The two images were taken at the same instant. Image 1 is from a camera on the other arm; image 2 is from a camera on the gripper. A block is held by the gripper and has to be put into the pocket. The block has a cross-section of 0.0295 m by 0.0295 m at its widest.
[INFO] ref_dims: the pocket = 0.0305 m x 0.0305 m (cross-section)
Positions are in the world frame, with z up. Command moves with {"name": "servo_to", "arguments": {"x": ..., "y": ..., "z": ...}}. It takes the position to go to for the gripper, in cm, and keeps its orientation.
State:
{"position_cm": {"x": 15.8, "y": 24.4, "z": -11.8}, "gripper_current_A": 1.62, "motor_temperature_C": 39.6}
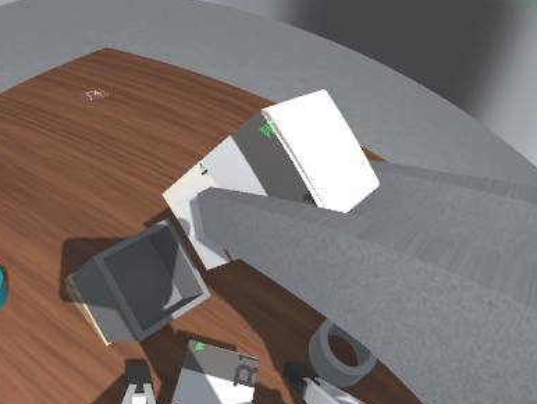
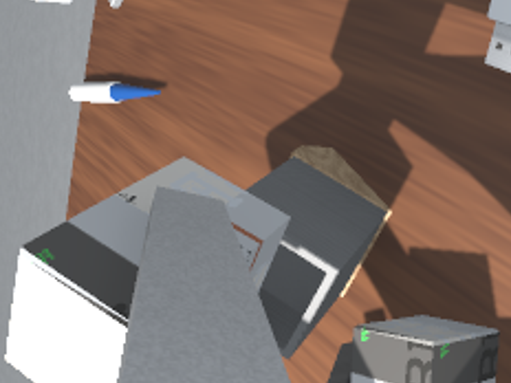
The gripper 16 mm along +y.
{"name": "servo_to", "arguments": {"x": 15.8, "y": 26.0, "z": -11.8}}
